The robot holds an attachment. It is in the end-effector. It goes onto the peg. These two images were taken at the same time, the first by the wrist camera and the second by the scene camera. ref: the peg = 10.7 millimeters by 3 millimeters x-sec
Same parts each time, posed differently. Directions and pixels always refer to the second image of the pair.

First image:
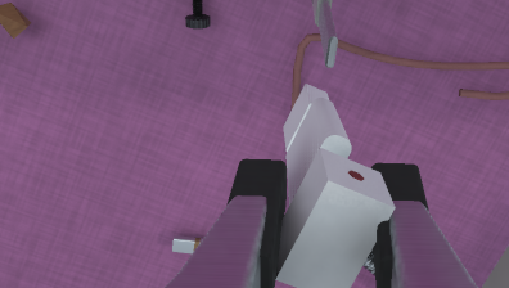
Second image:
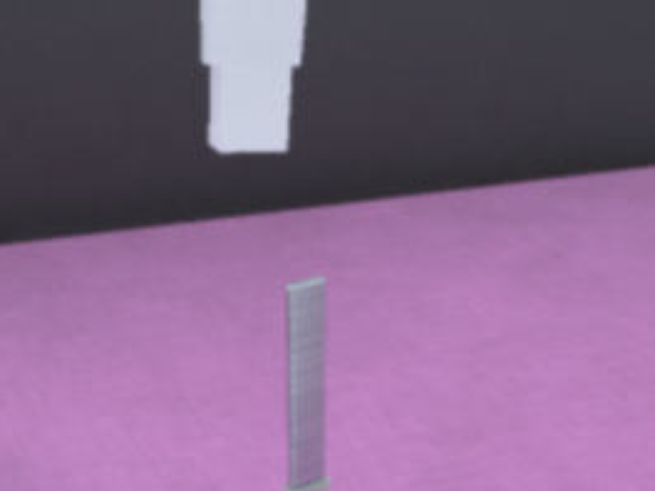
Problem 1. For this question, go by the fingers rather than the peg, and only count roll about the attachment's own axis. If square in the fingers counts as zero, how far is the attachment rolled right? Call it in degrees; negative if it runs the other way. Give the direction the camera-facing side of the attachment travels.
-25
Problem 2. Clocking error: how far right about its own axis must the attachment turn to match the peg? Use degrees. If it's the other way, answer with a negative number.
18
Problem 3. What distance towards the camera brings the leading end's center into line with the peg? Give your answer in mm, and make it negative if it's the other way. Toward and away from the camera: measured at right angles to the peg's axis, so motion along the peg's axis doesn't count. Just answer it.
1.3
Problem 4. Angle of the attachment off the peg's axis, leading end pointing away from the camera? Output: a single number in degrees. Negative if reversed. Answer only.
0

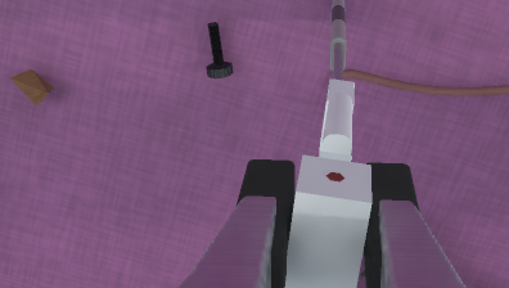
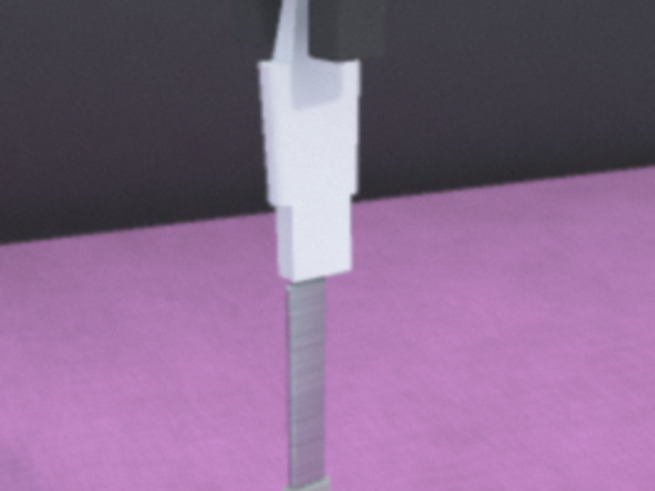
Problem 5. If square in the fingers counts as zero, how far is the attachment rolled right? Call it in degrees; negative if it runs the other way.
-7
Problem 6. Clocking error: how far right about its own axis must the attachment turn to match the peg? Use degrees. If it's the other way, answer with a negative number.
7
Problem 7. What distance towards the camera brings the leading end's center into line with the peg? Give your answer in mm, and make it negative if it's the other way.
1.6
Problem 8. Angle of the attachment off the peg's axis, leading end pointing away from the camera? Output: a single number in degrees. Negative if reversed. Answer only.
-2

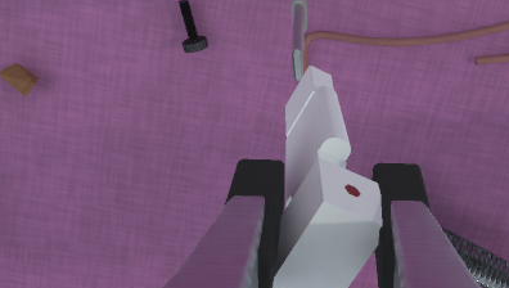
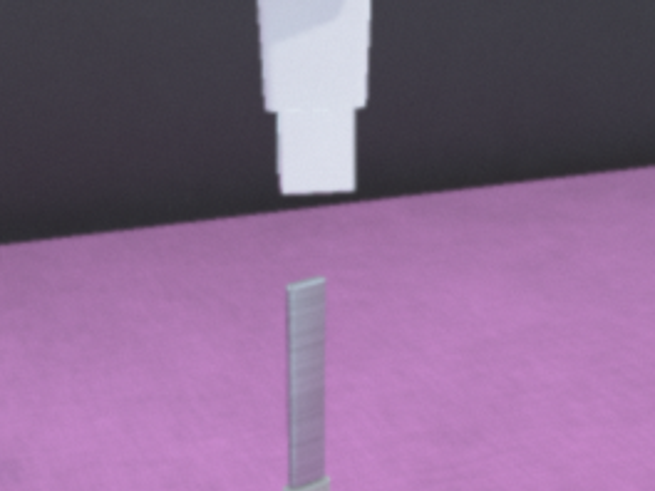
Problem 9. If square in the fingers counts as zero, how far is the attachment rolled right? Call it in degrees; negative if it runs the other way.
-28
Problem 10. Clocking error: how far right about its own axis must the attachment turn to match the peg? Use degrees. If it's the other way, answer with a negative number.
33
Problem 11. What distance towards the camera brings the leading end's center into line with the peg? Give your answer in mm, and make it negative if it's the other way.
-2.2
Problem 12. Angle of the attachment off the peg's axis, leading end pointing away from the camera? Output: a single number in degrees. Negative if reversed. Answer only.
4

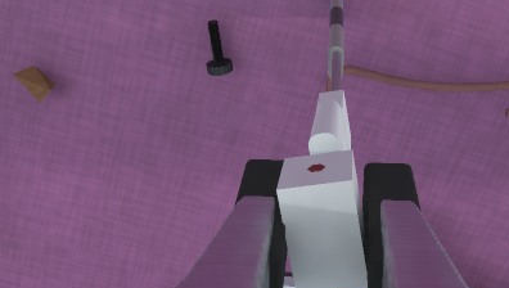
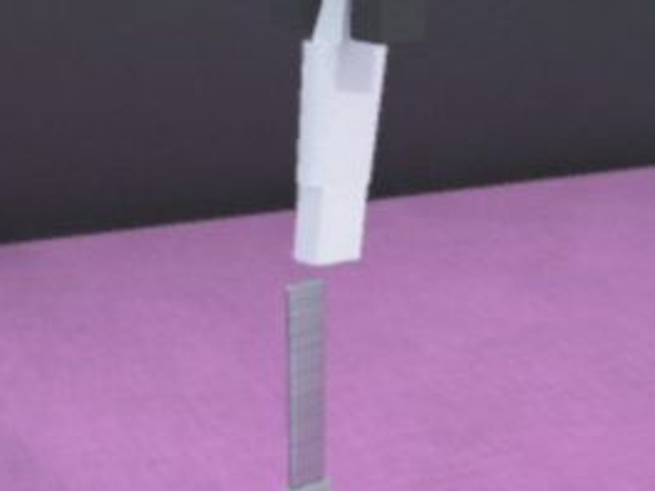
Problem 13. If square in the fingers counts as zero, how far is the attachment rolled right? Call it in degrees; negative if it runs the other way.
10
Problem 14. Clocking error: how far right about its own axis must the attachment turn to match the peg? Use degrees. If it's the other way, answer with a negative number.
-10
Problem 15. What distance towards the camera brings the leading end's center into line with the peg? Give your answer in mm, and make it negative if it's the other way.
3.9
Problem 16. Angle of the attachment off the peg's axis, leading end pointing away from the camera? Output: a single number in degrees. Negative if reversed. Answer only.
-6

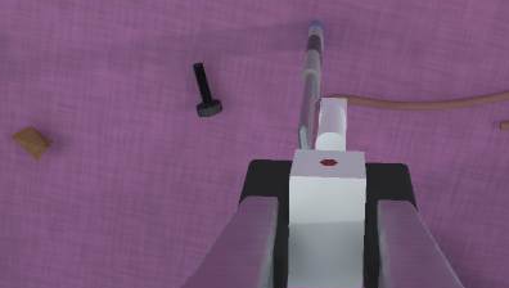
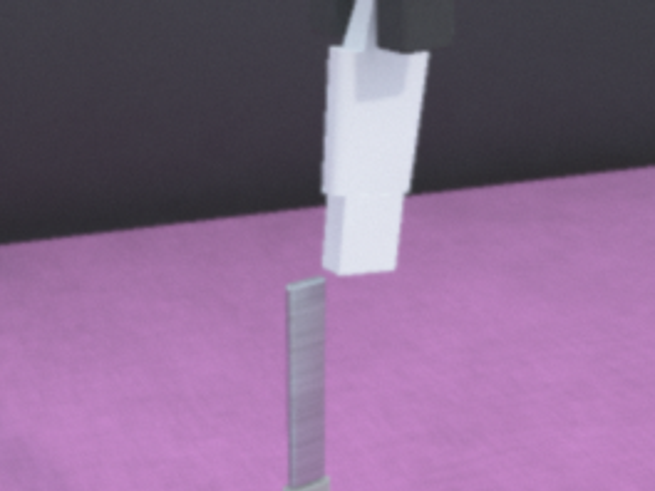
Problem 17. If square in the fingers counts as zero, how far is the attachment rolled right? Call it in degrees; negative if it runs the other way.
0
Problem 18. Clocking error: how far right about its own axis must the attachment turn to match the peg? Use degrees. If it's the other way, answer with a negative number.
6
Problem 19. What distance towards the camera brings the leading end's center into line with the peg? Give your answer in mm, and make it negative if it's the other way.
-2.5
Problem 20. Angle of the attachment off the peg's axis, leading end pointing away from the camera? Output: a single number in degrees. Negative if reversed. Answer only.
-4

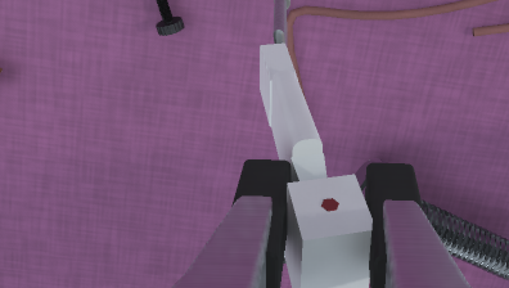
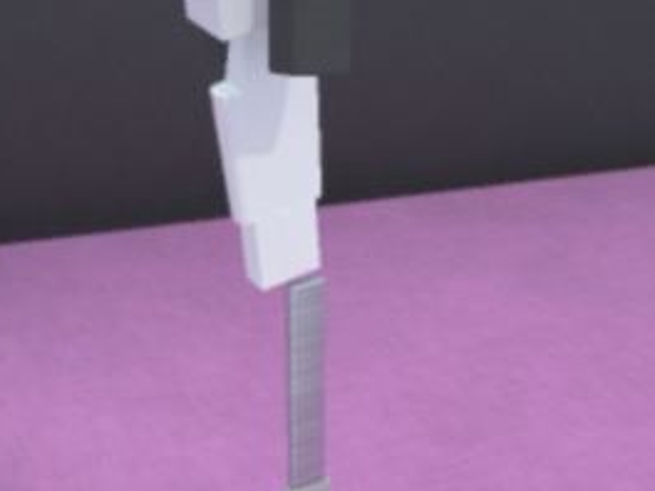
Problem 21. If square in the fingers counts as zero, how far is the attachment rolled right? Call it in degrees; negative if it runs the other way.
-2
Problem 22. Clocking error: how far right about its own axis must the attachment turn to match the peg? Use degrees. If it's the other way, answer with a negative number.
7
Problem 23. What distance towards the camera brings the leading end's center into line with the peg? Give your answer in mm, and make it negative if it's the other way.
-0.3
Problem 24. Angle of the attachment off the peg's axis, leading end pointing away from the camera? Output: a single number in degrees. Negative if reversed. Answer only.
15
